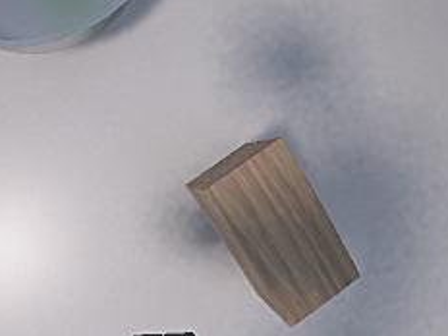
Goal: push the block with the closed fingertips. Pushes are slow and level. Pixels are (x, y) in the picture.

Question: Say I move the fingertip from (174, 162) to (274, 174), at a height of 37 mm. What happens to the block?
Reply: It slides, and turns clockwise by about 30° (seen from above).
